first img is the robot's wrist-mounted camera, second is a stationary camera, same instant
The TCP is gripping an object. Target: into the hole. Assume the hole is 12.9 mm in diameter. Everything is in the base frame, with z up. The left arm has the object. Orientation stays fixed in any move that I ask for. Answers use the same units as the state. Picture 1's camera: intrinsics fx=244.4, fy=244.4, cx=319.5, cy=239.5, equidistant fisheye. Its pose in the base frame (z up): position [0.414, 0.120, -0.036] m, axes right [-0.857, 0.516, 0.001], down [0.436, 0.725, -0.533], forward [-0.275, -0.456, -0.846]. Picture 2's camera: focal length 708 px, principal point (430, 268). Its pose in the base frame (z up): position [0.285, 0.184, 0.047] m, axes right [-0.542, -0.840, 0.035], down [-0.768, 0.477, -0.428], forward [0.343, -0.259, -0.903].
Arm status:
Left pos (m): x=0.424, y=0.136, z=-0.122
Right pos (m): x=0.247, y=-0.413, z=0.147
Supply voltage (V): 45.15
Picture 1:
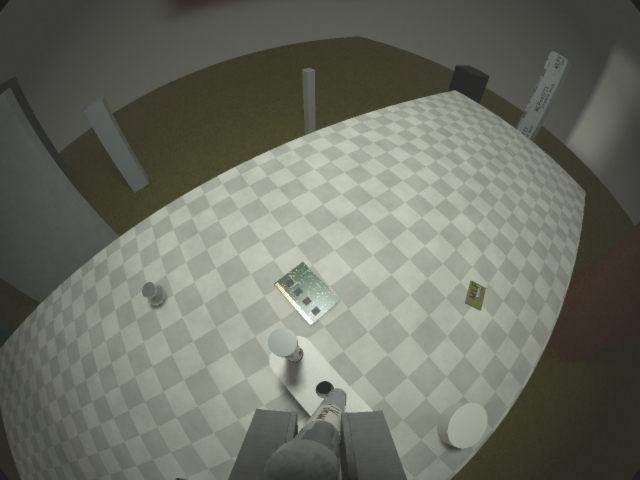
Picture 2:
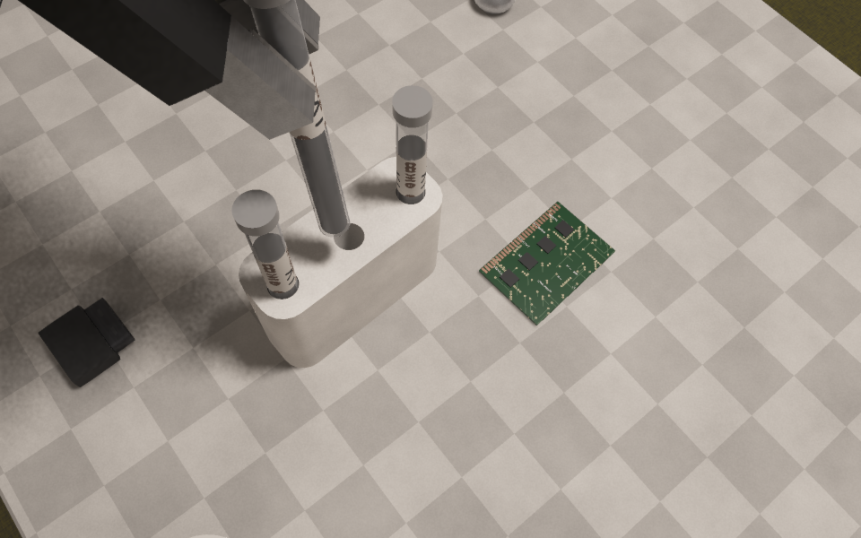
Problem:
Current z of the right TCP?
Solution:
0.147
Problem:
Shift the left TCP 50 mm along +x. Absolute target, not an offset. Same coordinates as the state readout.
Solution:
x=0.474, y=0.136, z=-0.122
